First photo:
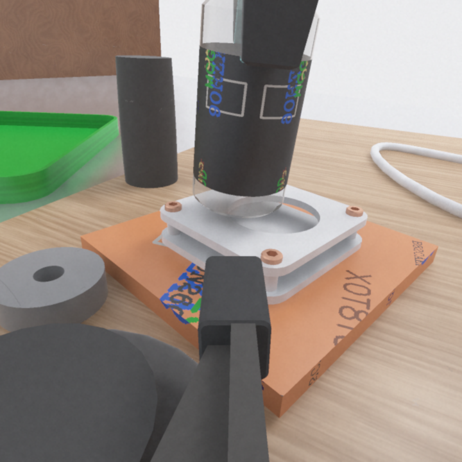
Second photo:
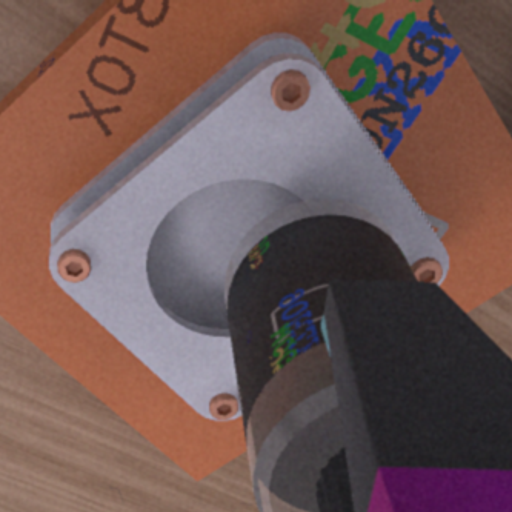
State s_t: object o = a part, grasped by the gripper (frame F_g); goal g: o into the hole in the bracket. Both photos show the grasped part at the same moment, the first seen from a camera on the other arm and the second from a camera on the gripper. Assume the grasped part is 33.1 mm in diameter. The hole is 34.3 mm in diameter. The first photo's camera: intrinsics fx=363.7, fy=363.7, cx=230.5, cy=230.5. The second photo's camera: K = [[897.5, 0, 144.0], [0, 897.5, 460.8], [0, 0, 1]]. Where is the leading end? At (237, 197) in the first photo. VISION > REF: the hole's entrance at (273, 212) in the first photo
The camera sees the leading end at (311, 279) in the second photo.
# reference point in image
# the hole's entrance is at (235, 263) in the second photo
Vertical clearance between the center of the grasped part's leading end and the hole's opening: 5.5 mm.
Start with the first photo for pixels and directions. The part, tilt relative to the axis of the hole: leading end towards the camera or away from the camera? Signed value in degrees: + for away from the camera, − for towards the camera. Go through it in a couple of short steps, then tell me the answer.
If it were straight, the part would be seen about 68° from end-on
It's seen about 63° from end-on
Its rear end leans 68 - 63 = 5° towards the camera, so its leading end points away from the camera
Answer: 5

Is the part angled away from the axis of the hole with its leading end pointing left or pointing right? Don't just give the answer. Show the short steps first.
Leading end at (237, 197)
30 mm back along its center line: (248, 114)
If it were straight, that would be at (241, 112)
The difference has a component of 6.6 px right
At about 3.09 px/mm, that's 6.6 / 3.09 = 2.1 mm
Its rear end leans asin(2.1 / 30) = 4° that way, so its leading end points left
Answer: Left

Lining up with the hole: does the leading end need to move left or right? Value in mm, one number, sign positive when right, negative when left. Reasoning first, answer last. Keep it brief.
Leading end at (237, 197), hole at (273, 212)
Gap along the axis ≈ 5.5 mm
Pushed straight in, it lands at (236, 211)
Its miss has a component of 36.7 px left
Scale that way ≈ 2.69 px/mm
Offset = 36.7 / 2.69 = 13.6 mm
Answer: 13.6

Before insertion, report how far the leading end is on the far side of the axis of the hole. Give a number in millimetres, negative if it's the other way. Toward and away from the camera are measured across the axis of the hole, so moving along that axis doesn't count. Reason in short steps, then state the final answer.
The first photo: leading end at (237, 197), hole at (273, 212)
The second photo: leading end at (311, 279), hole at (235, 263)
Let g be the gap along the axis, d the offset away from the first photo's camera, and s the offset to the right in the first photo
s ≈ -13.6 mm
In the first photo it looks 4.0 mm out along the axis: 0.91 g + 0.41 d + 0.02 s = 4.0
In the second photo it looks 6.6 mm out along the axis: 0.53 g + 0.76 d - 0.37 s = 6.6
Solving: g = 5.5 mm, d = -1.8 mm
Answer: -1.8
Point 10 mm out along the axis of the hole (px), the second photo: (242, 292)
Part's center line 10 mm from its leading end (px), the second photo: (319, 305)
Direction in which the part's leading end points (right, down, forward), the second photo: [0.00, -0.61, 0.79]
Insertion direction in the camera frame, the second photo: [-0.06, -0.68, 0.73]
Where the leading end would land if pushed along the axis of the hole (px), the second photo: (306, 264)
